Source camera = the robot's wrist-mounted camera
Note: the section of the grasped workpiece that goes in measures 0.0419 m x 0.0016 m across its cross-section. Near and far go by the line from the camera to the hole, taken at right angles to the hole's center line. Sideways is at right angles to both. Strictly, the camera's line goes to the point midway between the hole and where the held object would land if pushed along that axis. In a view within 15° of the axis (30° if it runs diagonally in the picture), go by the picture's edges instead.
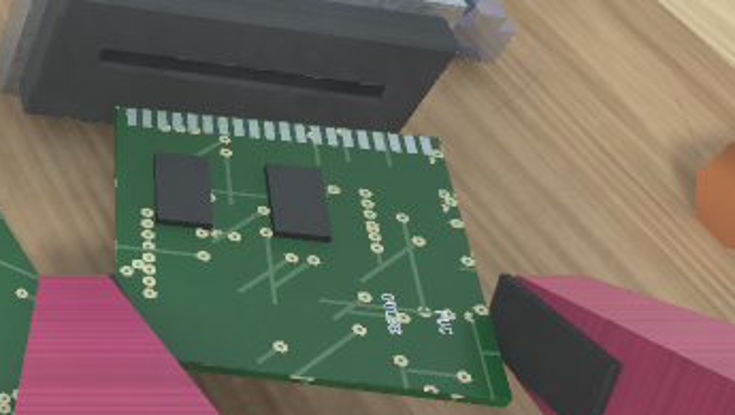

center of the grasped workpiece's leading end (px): (273, 125)
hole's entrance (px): (245, 77)
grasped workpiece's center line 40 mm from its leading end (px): (306, 355)
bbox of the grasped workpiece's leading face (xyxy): [115, 105, 436, 145]
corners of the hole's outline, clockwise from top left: (105, 52), (387, 89), (379, 100), (100, 63)
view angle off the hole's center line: 42.1 degrees
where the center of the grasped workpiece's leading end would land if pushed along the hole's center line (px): (252, 66)

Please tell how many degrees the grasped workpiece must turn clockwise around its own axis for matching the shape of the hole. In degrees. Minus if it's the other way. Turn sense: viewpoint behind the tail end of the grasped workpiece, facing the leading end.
8.8

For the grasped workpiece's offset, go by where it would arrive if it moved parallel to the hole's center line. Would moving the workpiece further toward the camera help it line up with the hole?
No

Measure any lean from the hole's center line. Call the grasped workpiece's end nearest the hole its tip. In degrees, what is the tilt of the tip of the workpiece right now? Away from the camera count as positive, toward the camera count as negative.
+5.1°

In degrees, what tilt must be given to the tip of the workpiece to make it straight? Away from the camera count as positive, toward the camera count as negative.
-5.1°

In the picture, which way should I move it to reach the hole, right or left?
left
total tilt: 8.6 degrees
